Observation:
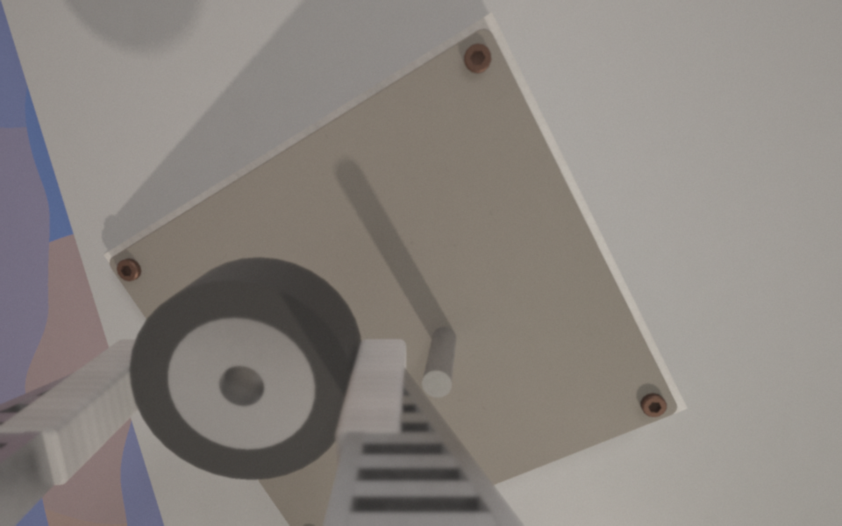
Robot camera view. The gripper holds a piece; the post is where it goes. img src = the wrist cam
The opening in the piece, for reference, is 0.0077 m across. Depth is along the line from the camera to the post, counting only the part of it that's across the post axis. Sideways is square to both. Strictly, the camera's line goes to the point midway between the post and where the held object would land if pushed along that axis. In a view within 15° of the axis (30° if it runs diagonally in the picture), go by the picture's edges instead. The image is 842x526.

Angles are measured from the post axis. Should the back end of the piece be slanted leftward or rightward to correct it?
It should be slanted leftward.

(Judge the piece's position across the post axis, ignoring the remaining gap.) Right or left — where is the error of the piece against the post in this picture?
Left
